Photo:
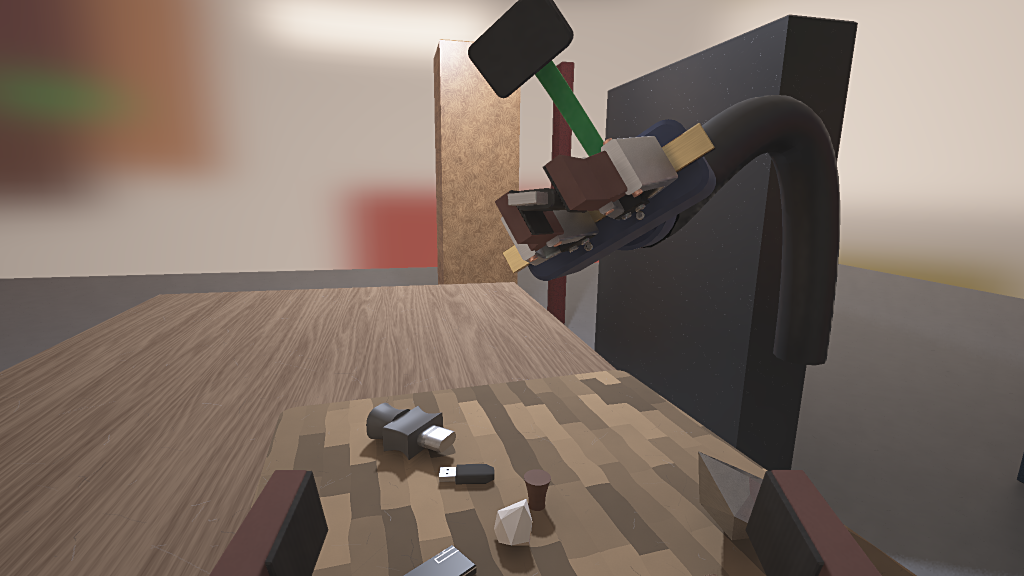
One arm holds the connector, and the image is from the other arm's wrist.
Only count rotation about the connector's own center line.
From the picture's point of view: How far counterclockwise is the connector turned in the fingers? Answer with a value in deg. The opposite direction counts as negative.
-28
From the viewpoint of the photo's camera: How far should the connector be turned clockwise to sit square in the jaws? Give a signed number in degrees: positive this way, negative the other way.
-28
